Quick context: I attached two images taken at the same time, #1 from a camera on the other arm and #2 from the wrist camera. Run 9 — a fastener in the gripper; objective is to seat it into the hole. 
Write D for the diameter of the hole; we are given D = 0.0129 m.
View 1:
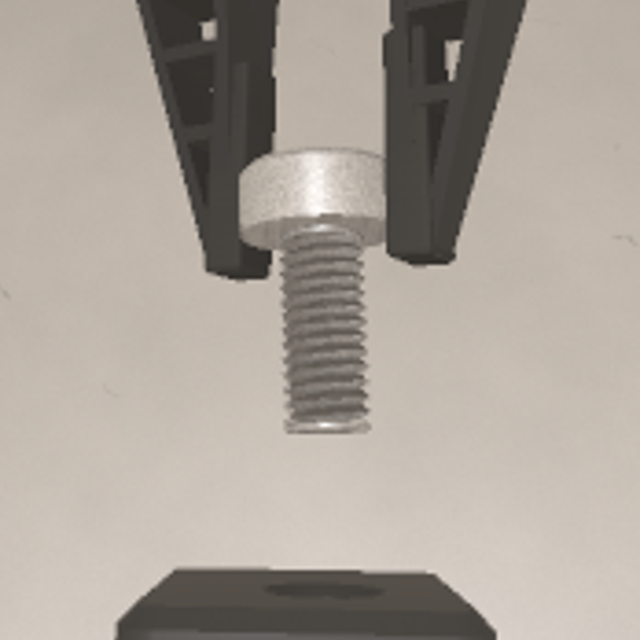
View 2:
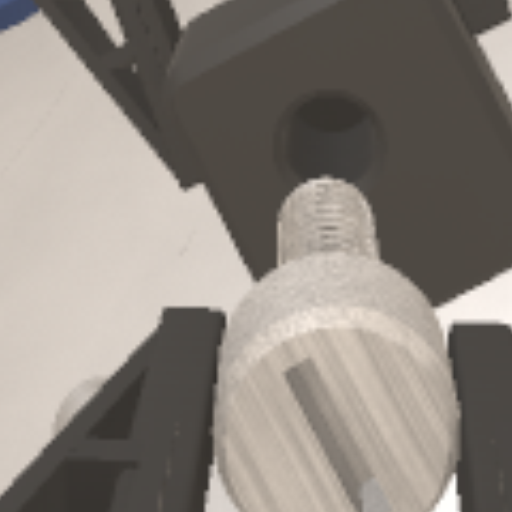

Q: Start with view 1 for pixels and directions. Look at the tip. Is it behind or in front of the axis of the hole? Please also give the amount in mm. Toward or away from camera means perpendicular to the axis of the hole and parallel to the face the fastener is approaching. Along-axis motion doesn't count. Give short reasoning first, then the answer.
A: View 1: tip at (327, 432), hole at (323, 590)
View 2: tip at (325, 224), hole at (329, 147)
Let g be the gap along the axis, d the offset away from view 1's camera, and s the offset to the right in view 1
s ≈ 0.4 mm
In view 1 it looks 18.4 mm out along the axis: 0.99 g + 0.11 d = 18.4
In view 2 it looks 8.4 mm out along the axis: 0.43 g + 0.79 d + 0.44 s = 8.4
Solving: g = 18.6 mm, d = 0.3 mm
Answer: Behind, 0.3 mm
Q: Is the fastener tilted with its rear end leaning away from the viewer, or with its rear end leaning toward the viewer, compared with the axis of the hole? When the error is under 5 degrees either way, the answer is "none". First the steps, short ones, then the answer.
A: Tip at (327, 432)
30 mm back along its center line: (319, 208)
If it were straight, that would be at (329, 206)
The difference has a component of 1.3 px away from the viewer
At about 1.66 px/mm, that's 1.3 / 1.66 = 0.8 mm
Its rear end leans asin(0.8 / 30) = 2° that way, so its tip points toward the viewer
Answer: none
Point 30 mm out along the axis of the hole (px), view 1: (325, 340)
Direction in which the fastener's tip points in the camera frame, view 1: [0.03, 0.92, -0.39]
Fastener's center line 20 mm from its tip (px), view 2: (331, 329)
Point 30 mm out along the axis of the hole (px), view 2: (324, 276)
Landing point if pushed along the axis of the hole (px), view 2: (328, 151)
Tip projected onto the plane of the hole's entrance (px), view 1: (326, 590)
